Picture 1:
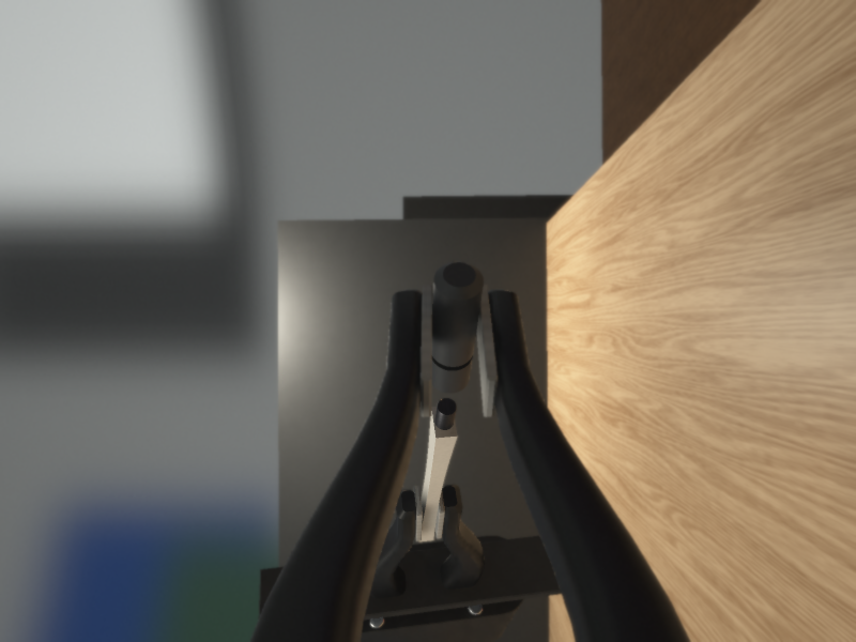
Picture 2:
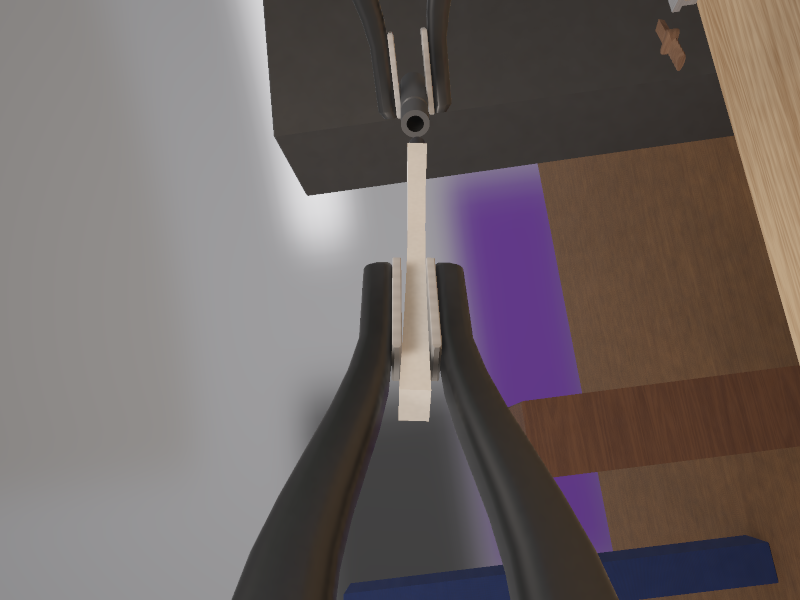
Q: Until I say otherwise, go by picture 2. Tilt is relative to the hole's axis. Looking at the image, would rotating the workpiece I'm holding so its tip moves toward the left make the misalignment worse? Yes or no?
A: No

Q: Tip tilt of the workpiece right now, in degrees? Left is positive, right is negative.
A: -2°
